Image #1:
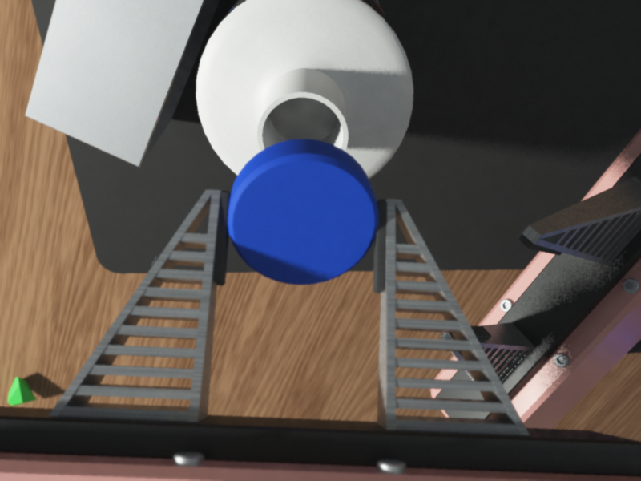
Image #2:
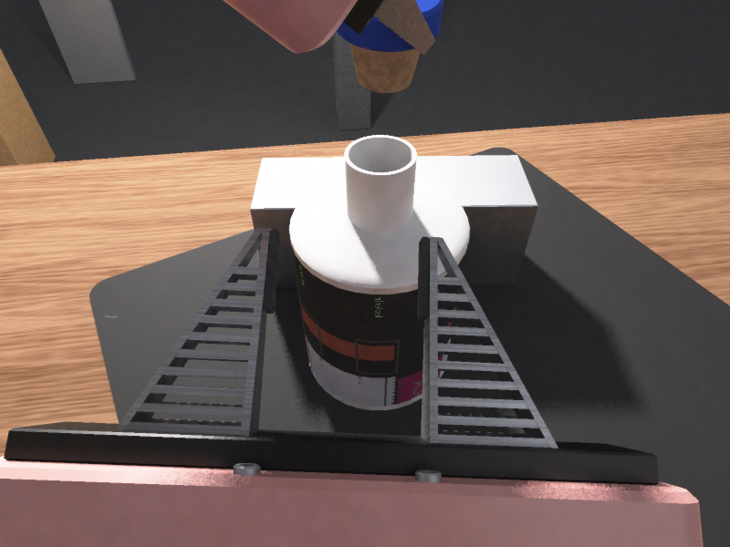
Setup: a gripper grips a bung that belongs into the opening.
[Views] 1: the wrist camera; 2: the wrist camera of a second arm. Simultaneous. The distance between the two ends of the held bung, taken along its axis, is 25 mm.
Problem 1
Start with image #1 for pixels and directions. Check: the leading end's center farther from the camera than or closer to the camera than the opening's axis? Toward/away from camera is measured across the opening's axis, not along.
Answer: closer
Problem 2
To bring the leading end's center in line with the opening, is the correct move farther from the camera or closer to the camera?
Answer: farther
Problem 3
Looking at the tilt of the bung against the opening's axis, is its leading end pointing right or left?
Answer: left
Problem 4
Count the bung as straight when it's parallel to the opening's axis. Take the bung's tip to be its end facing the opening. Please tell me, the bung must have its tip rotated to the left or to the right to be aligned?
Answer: To the right.
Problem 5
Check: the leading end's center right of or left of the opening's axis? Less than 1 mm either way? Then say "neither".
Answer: neither
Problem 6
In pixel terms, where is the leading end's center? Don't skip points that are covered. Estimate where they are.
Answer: [299, 173]
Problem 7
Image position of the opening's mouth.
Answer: [302, 137]
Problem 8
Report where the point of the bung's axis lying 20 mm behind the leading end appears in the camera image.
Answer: [303, 214]
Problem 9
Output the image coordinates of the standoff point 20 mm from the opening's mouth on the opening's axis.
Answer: [300, 166]
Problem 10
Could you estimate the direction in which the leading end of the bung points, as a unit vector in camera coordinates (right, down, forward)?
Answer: [-0.07, -0.52, 0.85]
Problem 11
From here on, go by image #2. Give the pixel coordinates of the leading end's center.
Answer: [384, 78]
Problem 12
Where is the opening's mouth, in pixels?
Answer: [380, 154]
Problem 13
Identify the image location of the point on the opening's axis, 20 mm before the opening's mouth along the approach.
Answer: [381, 100]
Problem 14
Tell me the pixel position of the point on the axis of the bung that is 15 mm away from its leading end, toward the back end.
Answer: [387, 30]
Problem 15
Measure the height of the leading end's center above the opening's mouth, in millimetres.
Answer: 26.8 mm
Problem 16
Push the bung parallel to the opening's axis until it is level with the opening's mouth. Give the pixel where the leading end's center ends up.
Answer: [382, 153]
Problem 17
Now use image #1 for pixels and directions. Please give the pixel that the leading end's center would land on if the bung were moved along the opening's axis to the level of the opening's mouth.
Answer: [302, 133]
